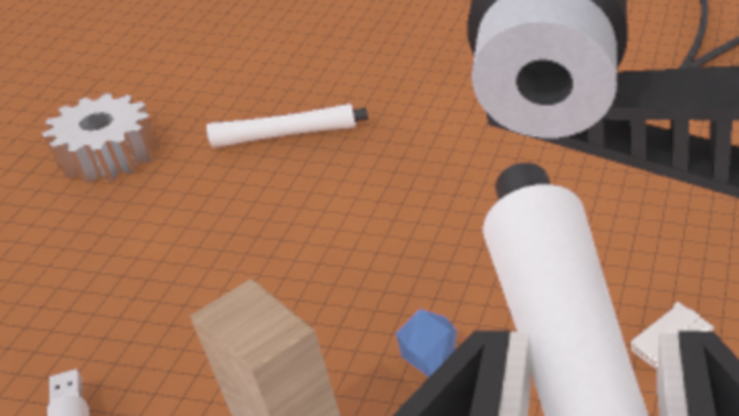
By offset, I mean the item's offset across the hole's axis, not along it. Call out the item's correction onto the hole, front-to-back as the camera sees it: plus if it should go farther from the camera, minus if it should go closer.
-3 mm
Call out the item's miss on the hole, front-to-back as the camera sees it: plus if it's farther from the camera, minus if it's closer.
+3 mm
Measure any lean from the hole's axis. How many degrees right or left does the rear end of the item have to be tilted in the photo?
16° left.
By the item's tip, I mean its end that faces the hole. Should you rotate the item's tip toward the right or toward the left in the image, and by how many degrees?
Toward the right, 16°
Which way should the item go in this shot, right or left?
It should go right.
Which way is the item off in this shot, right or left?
It's off to the left.
